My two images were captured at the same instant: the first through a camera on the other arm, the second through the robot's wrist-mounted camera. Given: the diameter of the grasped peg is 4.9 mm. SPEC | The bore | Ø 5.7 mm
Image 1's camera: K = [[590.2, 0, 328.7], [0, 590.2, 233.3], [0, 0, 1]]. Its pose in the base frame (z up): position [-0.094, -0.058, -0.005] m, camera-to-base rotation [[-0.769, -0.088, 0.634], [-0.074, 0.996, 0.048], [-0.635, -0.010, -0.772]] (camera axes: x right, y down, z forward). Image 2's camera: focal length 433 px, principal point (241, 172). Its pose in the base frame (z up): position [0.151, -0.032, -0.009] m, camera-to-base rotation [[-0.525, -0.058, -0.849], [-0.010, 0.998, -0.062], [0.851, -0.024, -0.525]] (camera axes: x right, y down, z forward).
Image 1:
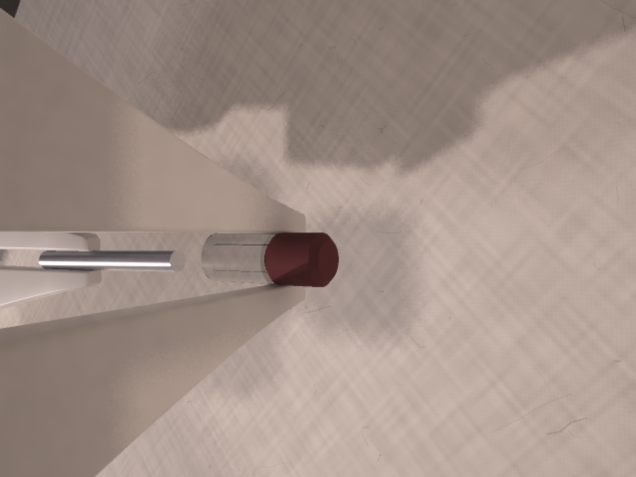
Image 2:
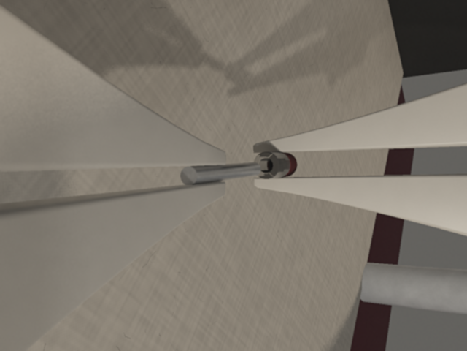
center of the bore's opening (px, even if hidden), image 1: (216, 257)
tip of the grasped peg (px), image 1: (177, 261)
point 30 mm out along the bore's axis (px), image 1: (120, 254)
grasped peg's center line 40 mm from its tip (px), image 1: (65, 260)
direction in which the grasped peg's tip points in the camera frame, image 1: [0.86, -0.02, -0.51]
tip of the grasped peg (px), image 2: (254, 169)
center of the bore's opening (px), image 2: (265, 165)
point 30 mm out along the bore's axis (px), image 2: (235, 166)
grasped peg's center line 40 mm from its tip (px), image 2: (202, 174)
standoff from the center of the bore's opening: 0.012 m
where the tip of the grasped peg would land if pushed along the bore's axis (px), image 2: (265, 168)
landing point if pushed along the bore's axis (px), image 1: (217, 262)

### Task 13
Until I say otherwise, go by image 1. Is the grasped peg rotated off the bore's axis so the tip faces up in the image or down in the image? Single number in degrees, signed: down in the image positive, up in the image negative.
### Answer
-1

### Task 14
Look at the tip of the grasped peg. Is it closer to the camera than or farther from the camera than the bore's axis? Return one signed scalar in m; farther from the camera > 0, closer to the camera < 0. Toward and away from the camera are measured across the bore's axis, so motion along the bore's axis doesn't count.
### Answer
0.000

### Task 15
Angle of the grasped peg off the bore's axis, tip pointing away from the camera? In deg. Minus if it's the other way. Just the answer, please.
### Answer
-1
